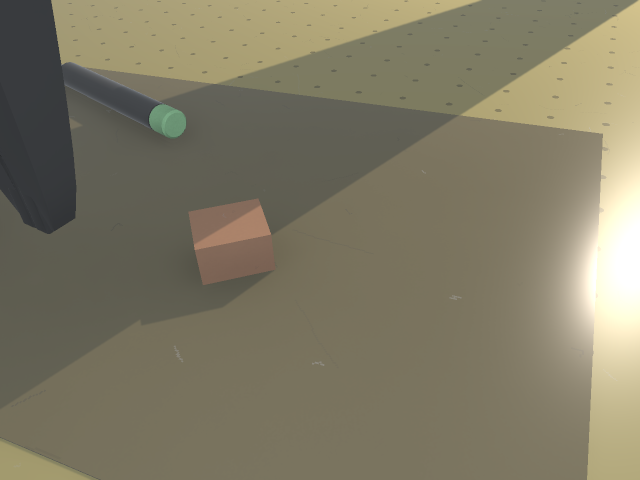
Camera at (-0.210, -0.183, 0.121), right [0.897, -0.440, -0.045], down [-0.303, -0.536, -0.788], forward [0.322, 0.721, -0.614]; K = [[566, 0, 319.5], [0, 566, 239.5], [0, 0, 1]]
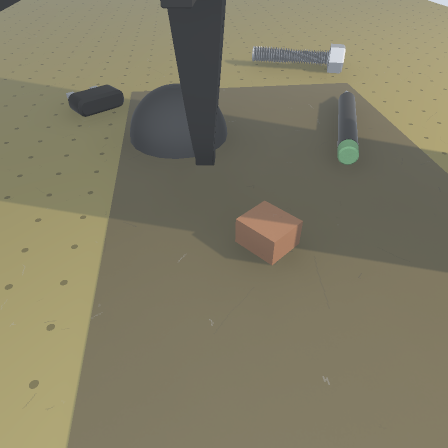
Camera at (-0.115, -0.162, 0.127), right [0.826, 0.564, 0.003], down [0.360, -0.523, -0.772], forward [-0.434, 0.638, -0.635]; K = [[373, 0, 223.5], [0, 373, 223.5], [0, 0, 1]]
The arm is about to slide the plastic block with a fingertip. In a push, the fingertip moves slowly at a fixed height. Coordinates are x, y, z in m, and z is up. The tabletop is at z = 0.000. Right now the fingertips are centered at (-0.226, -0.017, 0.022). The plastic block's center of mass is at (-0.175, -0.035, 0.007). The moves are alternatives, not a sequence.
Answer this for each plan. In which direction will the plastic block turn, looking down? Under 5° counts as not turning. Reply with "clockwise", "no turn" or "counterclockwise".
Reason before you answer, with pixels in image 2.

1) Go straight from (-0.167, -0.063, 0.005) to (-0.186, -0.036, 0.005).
Center of mass: (268, 231)
Path: (253, 277) to (248, 229)
Looking along the push, its line passes 0.009 m left of the center of mass.
Pushing on the left turns it clockwise.
Answer: clockwise

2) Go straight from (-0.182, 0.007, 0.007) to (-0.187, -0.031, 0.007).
Center of mass: (268, 231)
Path: (293, 189) to (252, 220)
Looking along the push, its line passes 0.011 m right of the center of mass.
Pushing on the right turns it counterclockwise.
Answer: counterclockwise
